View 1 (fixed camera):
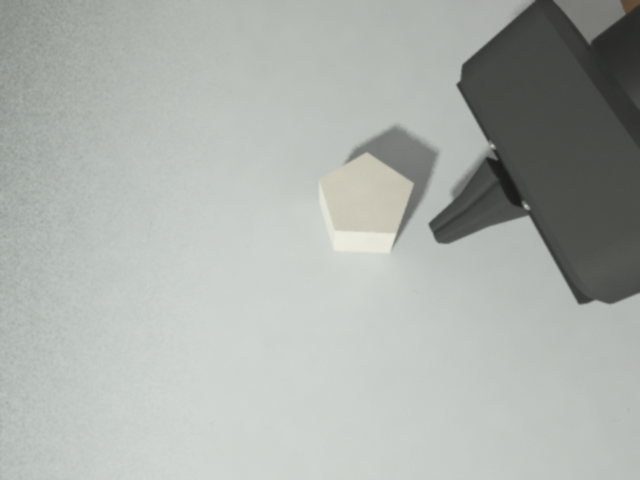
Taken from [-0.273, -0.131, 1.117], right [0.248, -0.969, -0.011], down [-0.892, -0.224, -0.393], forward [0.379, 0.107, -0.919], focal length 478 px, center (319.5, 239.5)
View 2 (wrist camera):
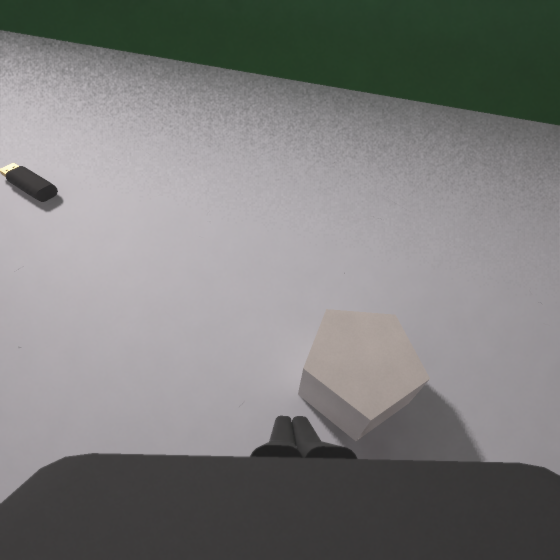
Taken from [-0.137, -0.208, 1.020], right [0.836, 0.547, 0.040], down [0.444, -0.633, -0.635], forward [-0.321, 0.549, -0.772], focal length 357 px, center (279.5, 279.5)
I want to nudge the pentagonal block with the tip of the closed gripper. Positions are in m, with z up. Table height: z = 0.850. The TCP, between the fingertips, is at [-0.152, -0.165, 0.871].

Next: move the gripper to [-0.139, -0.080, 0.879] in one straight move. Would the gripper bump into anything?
Yes.

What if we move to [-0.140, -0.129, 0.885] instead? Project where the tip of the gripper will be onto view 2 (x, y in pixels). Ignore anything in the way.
[363, 361]
